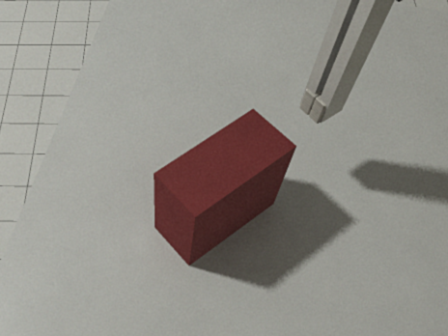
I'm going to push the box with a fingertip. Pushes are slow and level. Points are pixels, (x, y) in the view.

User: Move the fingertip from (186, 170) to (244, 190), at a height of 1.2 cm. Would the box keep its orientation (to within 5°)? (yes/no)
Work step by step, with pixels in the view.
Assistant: In the view, it goes mostly right.
The center of mass is at (219, 190). Projected to the push's height, it's at (216, 205).
The push's line passes above the center of mass.
Pushing right, above the center of mass, turns it clockwise.
Answer: no
